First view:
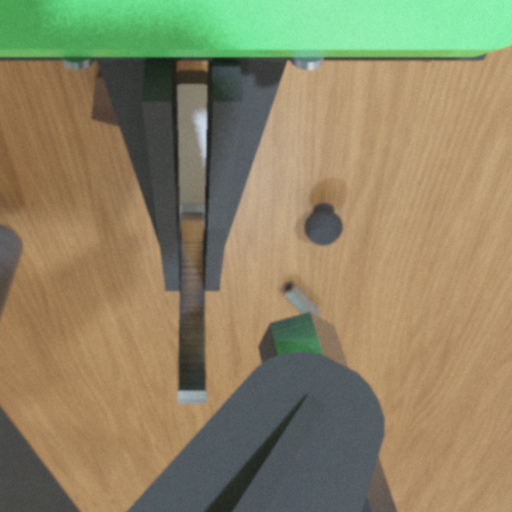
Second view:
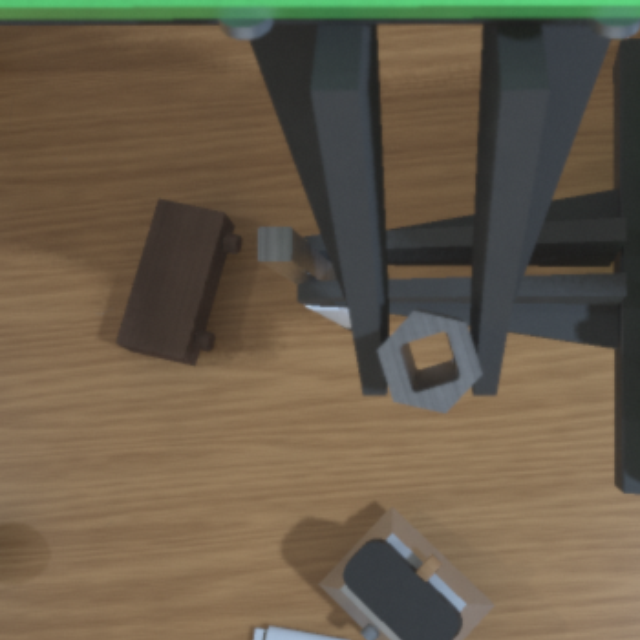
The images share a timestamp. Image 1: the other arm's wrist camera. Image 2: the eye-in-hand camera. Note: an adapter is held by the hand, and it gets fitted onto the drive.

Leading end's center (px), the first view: (295, 334)
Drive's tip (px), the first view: (192, 397)
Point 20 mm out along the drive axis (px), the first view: (192, 489)
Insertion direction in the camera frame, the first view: [0.00, -0.79, 0.61]
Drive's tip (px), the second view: (275, 244)
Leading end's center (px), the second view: (429, 346)
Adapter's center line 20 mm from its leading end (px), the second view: (429, 352)
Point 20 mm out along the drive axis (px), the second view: (246, 222)
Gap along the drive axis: 1.2 mm
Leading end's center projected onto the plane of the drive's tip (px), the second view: (430, 347)
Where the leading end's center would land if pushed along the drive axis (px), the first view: (294, 329)
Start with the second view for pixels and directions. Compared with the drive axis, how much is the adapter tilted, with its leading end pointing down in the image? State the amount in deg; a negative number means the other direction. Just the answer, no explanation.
-6
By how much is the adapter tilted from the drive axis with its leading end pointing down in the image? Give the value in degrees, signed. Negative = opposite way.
-6
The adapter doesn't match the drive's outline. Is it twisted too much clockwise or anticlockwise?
anticlockwise
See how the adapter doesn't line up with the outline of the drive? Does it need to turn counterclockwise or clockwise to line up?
clockwise
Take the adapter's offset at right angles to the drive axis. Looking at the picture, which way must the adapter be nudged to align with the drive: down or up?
Up
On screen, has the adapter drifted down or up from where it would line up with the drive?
Down
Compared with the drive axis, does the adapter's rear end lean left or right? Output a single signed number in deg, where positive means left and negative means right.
-4
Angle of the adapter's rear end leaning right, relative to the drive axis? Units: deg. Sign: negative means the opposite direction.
+4
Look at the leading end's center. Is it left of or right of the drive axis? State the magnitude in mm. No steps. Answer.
Right, 28.4 mm
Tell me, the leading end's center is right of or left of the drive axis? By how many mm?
Right, 28.4 mm
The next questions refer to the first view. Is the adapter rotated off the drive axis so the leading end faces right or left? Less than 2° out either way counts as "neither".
Left
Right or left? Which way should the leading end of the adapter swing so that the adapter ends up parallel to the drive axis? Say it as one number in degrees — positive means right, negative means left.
+7
